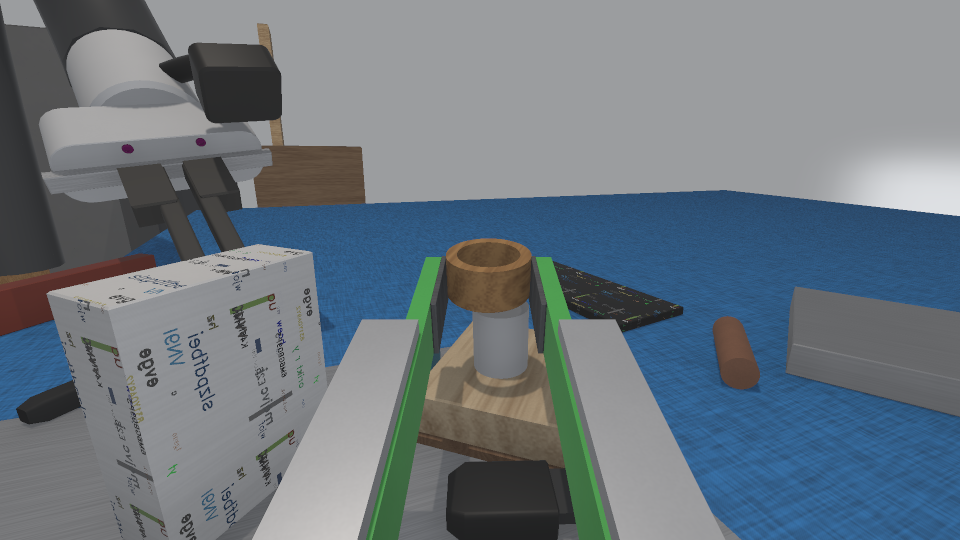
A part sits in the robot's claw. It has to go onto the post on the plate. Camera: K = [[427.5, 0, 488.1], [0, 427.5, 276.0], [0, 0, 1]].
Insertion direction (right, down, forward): [0.01, 0.93, 0.36]
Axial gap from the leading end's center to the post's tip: 8 mm
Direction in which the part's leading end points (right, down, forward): [0.00, 0.90, 0.44]
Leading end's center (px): (488, 292)
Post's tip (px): (500, 305)
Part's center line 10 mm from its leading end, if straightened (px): (488, 270)

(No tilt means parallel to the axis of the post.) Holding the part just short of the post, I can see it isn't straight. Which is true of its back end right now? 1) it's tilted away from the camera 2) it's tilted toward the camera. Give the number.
2

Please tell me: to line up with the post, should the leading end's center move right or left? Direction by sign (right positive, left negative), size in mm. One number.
5

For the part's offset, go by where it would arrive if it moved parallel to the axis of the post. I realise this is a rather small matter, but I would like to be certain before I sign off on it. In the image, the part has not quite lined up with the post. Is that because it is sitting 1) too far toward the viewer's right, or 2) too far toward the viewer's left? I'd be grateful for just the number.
2
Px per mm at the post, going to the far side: 1.0

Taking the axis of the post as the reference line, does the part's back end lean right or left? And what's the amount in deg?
Right, 0.7°

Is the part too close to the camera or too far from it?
Too close

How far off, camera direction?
4 mm too close to the camera.
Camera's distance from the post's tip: 18.9 cm
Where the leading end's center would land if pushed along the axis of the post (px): (488, 309)
